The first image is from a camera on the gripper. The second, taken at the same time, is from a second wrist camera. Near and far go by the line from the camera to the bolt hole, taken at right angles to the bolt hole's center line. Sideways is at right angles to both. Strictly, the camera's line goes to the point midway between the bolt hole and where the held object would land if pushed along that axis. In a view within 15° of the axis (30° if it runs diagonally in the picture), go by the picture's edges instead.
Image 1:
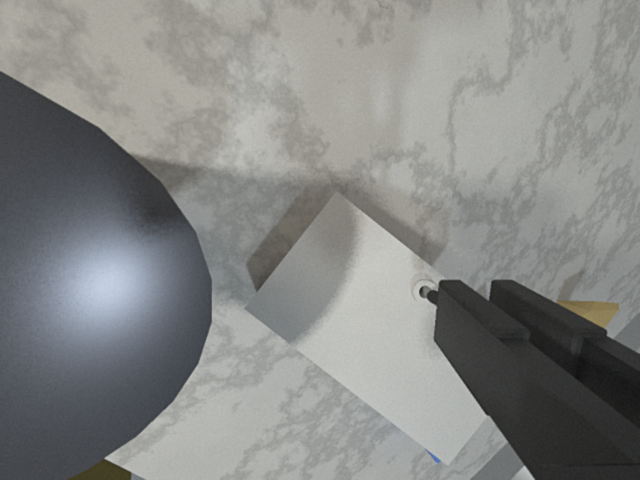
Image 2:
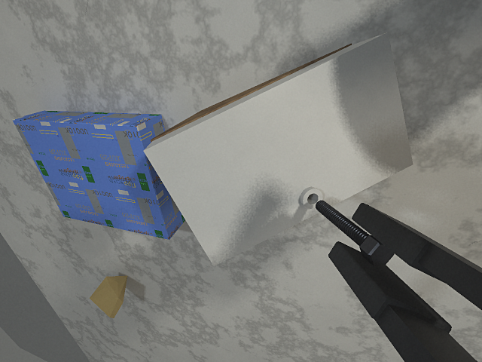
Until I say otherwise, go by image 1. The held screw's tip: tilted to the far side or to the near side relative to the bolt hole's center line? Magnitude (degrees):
Hard to tell from this view: probably between 23° to the near side and 9° to the far side. I'd look again from closer, or from another side.
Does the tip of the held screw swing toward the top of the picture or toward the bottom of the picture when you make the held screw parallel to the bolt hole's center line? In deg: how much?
Can't tell exactly from this view: somewhere between 5° up and 26° down. I'd look again from closer, or from another side.
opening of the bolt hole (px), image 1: [425, 292]
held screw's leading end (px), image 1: [432, 296]
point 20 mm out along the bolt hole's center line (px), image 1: [447, 304]
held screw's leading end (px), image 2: [320, 205]
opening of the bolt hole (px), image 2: [312, 199]
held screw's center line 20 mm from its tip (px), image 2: [348, 227]
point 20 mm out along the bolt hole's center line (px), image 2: [337, 218]
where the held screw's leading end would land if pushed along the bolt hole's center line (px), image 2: [312, 199]
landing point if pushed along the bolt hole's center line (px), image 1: [425, 292]
